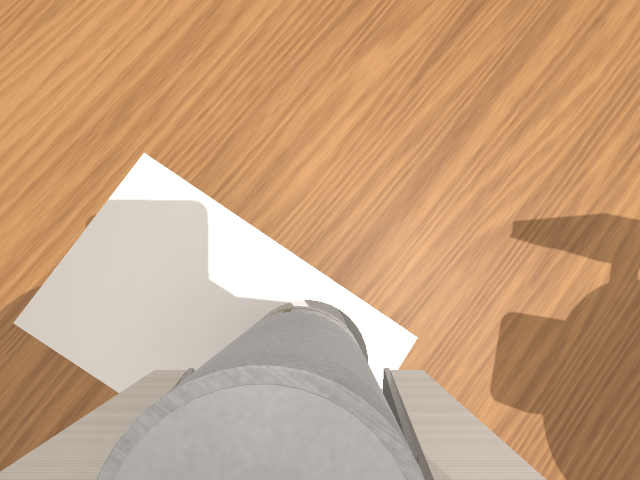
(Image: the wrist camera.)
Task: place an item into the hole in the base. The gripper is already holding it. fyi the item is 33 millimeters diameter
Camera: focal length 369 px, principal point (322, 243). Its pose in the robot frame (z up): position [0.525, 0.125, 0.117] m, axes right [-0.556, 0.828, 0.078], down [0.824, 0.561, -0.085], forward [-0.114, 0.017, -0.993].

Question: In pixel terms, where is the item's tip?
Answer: (299, 371)
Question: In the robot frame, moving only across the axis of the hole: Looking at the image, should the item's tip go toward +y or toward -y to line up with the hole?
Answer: +y
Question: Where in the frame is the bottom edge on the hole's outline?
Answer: (305, 429)
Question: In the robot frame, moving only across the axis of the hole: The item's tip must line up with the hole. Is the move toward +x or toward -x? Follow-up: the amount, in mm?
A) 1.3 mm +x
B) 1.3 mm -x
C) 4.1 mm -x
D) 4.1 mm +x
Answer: B
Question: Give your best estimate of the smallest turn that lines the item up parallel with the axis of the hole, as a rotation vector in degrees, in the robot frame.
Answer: [-3, -3, 0]
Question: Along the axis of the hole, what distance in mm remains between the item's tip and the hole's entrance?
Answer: Hard to tell from nearly end-on: roughly 0 to 11 mm. A look from the side would settle it.
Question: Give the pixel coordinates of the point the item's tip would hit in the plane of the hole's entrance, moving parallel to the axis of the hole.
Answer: (299, 365)
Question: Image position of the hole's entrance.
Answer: (305, 363)
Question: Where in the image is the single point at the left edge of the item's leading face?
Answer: (235, 371)
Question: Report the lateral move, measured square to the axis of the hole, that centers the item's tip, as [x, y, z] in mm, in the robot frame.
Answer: [-1.3, 1.4, 0.0]
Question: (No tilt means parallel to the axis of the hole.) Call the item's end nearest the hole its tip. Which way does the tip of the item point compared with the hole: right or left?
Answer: Right
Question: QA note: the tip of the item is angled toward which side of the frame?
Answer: Right
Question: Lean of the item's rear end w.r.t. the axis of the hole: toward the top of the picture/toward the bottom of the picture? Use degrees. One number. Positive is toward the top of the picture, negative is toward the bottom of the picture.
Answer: 0
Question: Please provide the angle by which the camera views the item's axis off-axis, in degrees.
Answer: 15°
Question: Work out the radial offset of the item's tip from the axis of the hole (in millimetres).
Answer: 1.9 mm
